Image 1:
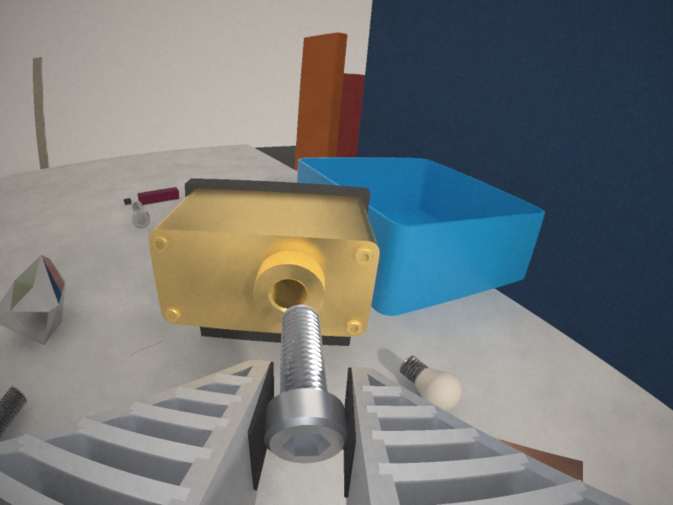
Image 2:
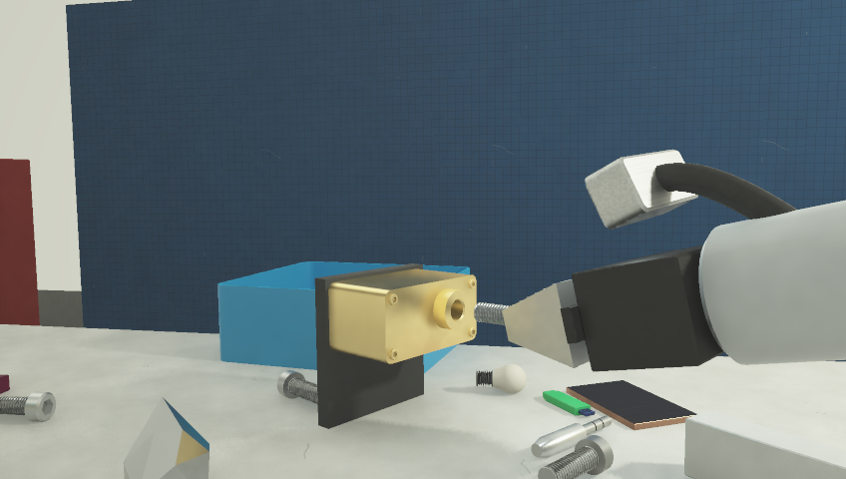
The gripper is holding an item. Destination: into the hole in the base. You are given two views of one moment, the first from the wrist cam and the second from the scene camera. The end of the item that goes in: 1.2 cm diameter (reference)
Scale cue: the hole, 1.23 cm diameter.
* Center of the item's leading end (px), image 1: [300, 318]
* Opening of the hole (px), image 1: [288, 295]
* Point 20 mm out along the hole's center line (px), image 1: [284, 333]
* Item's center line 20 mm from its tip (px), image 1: [302, 363]
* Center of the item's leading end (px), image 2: [478, 311]
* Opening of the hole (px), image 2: [457, 310]
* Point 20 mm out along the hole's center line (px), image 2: [484, 314]
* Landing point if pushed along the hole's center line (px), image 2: [462, 309]
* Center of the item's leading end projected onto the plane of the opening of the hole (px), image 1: [302, 296]
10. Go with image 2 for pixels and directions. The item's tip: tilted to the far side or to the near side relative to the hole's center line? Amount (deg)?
3° to the near side
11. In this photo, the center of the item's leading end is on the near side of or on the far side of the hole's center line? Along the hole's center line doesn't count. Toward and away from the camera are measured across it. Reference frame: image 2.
Far side
